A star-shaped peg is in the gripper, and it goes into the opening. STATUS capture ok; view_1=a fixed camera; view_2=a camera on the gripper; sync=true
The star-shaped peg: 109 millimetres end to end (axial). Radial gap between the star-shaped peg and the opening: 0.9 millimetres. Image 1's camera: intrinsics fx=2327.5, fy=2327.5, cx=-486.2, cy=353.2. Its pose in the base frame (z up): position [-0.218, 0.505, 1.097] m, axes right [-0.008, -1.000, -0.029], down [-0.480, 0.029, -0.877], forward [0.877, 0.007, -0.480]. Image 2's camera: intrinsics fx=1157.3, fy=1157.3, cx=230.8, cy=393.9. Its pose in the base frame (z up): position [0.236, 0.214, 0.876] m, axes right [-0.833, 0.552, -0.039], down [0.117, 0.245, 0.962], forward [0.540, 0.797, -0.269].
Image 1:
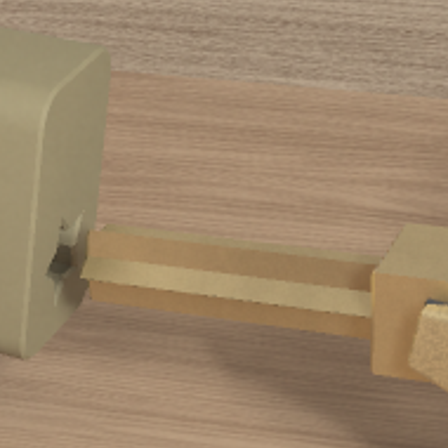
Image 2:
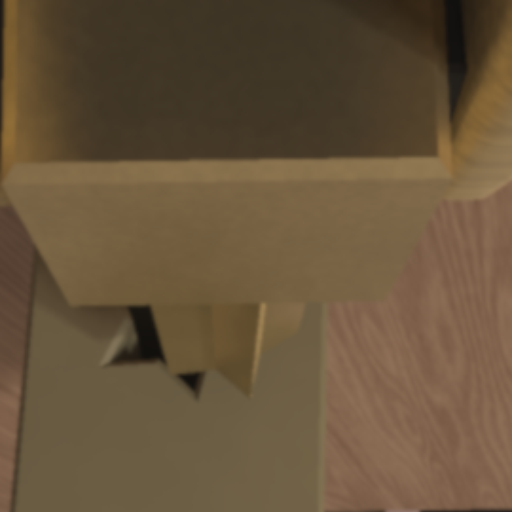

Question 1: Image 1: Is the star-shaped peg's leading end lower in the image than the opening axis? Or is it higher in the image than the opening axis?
Higher
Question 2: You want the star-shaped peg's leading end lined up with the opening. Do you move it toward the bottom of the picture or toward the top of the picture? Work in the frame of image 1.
Down
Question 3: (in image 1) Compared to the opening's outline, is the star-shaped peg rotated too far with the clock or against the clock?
against
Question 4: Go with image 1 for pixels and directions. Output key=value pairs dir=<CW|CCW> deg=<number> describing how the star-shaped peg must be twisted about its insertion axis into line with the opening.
dir=CW deg=3
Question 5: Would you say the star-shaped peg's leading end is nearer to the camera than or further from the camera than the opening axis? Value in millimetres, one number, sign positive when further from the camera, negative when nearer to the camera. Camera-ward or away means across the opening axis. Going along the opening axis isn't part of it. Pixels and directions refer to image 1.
-10.8
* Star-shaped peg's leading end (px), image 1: [90, 259]
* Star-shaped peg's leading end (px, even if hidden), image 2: [227, 334]
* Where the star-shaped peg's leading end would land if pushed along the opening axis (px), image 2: [227, 355]
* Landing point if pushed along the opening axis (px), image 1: [53, 250]
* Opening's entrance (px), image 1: [64, 256]
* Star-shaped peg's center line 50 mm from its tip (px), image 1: [281, 283]
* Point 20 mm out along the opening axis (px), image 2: [167, 275]
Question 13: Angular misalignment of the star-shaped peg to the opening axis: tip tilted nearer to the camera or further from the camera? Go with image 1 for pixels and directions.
Further
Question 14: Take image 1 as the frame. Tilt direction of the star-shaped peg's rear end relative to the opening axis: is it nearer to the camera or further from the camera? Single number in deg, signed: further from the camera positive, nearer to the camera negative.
-3
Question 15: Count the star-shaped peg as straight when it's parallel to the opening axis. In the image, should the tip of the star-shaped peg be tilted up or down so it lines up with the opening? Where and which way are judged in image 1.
up
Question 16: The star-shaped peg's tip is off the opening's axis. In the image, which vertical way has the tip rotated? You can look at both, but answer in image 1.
Down
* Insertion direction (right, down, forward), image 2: [0.00, 0.27, 0.96]
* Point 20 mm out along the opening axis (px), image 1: [135, 273]
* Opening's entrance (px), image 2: [174, 319]
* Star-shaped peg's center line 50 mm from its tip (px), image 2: [226, 240]
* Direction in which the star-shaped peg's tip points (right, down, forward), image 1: [-0.83, -0.15, 0.54]
